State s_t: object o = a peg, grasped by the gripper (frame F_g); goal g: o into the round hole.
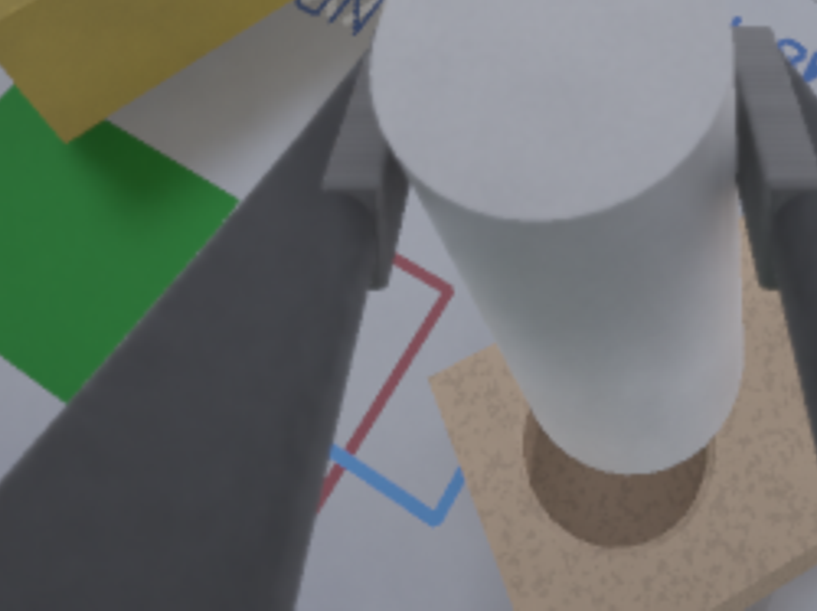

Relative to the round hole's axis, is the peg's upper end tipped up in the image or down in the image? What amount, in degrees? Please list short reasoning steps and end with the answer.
Bottom at x=630, y=349
50 mm back along its center line: x=587, y=187
If it were straight, that would be at x=624, y=186
The difference has a component of 0.4 px up in the image
At about 9.71 px/mm, that's 0.4 / 9.71 = 0.0 mm
Its upper end leans asin(0.0 / 50) = 0° that way
So: 0 degrees

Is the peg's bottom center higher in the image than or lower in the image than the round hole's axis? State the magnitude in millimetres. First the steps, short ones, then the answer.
Bottom at x=630, y=349, round hole at x=614, y=438
Gap along the axis ≈ 45.6 mm
Pushed straight in, it lands at x=633, y=439
Its miss has a component of 1.1 px down in the image
Scale that way ≈ 6.83 px/mm
Offset = 1.1 / 6.83 = 0.2 mm
So: Lower, 0.2 mm

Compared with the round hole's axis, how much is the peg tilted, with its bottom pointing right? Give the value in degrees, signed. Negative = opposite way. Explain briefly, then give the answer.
Bottom at x=630, y=349
50 mm back along its center line: x=587, y=187
If it were straight, that would be at x=624, y=186
The difference has a component of 36.9 px left
At about 10.15 px/mm, that's 36.9 / 10.15 = 3.6 mm
Its upper end leans asin(3.6 / 50) = 4° that way, so its bottom points right
So: +4

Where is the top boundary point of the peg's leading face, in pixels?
x=626, y=238

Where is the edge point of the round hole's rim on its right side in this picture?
x=707, y=437

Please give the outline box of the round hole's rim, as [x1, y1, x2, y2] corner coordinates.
[522, 341, 707, 546]

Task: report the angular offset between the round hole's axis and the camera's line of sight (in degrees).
13 degrees

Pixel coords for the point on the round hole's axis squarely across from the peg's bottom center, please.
x=607, y=348
